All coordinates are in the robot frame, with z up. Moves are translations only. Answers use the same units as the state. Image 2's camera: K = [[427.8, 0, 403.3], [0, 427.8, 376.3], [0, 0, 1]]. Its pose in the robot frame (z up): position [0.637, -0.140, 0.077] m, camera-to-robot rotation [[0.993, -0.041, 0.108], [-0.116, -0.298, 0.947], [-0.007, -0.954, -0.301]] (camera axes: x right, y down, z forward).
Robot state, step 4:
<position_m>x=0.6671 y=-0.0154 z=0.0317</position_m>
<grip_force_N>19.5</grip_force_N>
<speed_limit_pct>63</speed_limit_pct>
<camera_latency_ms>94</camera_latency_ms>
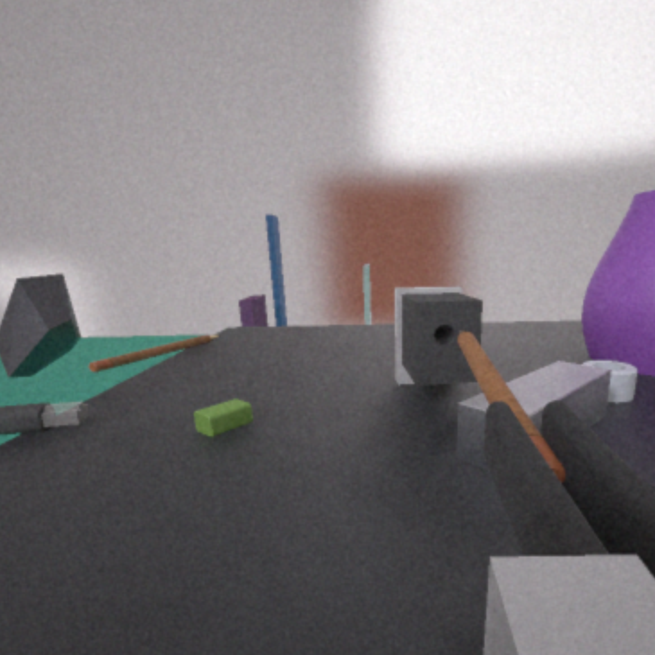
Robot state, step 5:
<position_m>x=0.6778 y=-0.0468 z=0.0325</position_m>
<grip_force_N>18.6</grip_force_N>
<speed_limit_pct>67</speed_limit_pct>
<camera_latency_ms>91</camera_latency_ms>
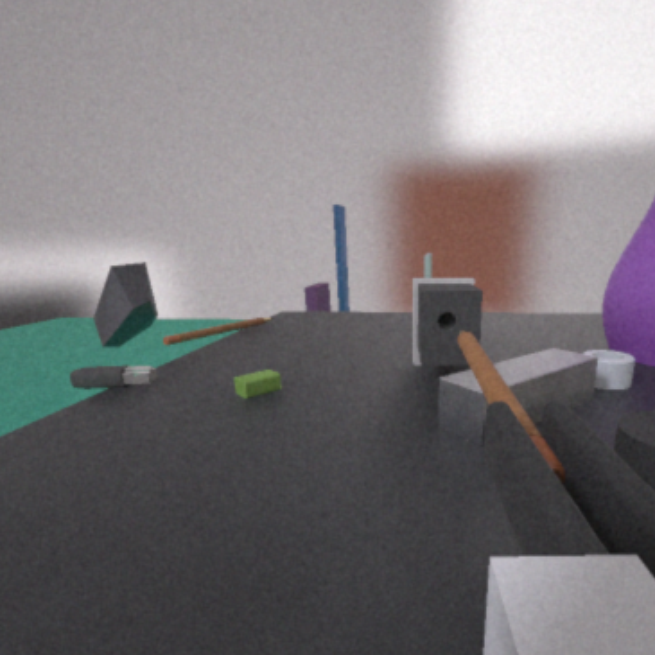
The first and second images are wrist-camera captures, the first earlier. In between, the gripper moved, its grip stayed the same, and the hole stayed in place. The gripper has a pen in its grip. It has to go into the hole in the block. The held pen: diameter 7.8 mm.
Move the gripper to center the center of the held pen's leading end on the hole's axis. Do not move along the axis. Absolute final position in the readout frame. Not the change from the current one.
x=0.6756 y=-0.0466 z=0.0300
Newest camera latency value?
91 ms
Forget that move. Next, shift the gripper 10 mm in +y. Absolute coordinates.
x=0.6778 y=-0.0368 z=0.0325
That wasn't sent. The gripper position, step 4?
x=0.6671 y=-0.0154 z=0.0317
